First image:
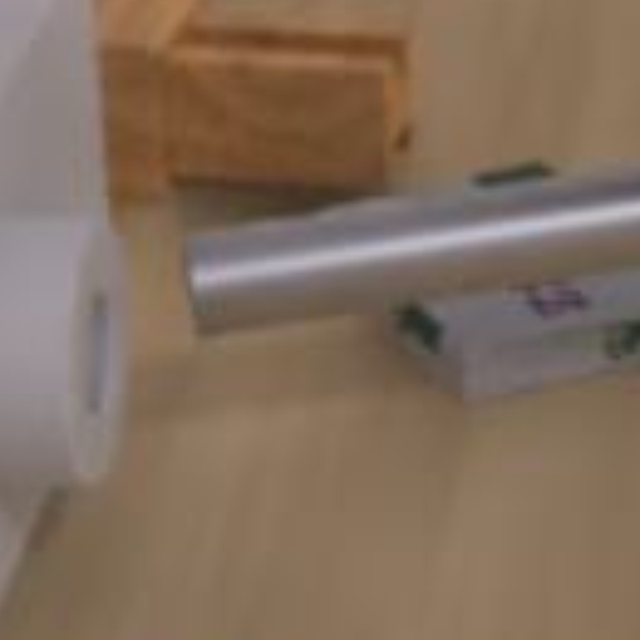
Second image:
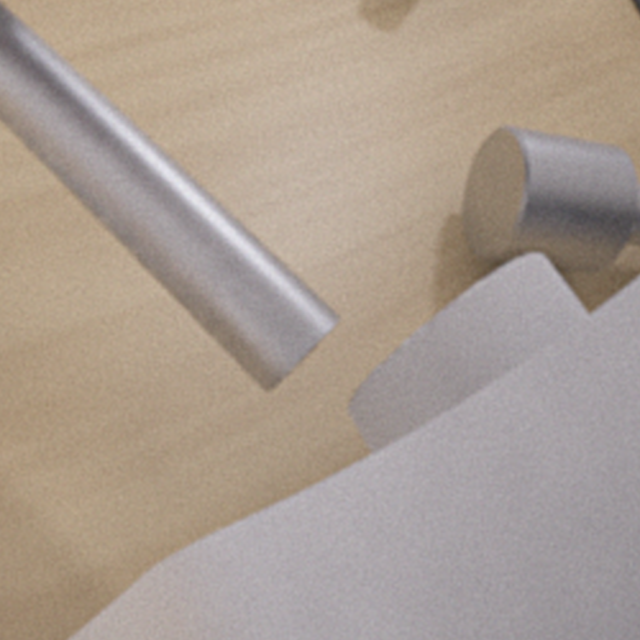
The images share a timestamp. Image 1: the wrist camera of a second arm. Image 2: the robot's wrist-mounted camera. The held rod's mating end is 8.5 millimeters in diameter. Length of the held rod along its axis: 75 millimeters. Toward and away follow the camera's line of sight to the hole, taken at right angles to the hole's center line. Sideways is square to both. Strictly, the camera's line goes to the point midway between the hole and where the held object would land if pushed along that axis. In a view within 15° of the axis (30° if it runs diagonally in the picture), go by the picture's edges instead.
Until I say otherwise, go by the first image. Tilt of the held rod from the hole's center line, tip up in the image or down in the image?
Down
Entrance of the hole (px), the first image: x=101, y=353
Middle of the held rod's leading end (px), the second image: x=305, y=356
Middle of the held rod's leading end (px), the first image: x=189, y=287
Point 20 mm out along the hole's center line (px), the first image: x=353, y=365
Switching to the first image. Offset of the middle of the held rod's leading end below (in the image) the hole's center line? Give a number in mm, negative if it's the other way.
-5.7
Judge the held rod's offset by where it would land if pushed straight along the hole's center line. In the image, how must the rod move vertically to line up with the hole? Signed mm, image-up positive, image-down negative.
-5.7 mm
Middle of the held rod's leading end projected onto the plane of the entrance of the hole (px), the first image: x=138, y=284
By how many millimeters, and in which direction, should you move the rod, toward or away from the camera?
12.1 mm toward the camera
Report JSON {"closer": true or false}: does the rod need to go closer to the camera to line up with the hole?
{"closer": true}
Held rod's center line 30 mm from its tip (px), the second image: x=68, y=125
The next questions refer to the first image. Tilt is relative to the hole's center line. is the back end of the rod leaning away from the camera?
yes
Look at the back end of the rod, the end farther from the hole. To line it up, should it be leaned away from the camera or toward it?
Toward it
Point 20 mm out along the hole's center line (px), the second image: x=329, y=173
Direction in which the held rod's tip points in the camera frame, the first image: [-0.99, 0.16, 0.04]
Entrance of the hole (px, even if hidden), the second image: x=447, y=336
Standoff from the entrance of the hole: 4.3 mm
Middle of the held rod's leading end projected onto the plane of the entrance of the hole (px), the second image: x=330, y=399
